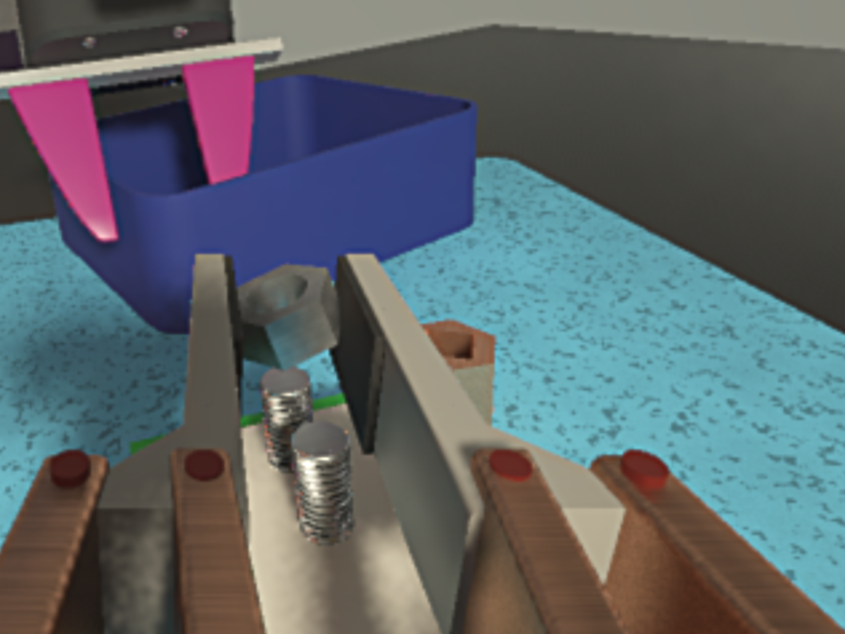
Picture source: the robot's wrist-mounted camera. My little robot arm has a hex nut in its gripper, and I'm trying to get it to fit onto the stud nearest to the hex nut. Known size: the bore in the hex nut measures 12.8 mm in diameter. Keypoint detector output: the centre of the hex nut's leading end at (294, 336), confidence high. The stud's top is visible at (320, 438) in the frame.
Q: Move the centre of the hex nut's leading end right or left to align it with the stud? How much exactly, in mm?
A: 3.8 mm right

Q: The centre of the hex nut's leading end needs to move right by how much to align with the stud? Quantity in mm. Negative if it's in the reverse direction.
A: 3.8

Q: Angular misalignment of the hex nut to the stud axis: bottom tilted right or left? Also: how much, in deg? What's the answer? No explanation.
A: 16° right

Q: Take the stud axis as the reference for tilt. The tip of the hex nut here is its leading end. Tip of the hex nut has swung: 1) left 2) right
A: 2

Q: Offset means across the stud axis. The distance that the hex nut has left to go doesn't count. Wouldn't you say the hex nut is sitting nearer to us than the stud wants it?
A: No

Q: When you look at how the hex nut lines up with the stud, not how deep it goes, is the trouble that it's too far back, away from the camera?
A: Yes

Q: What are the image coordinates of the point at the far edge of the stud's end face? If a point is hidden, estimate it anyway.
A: (318, 420)

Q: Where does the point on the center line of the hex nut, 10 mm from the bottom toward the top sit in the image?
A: (276, 293)

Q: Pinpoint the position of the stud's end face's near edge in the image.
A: (322, 458)

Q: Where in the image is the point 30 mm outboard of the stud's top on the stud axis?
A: (312, 308)

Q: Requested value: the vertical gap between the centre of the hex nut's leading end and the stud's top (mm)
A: 22.4

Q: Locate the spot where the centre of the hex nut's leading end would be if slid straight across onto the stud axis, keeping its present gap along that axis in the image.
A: (314, 343)

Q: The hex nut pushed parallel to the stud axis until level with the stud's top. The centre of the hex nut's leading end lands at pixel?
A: (300, 429)

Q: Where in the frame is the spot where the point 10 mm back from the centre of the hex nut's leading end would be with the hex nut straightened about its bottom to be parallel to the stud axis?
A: (290, 291)
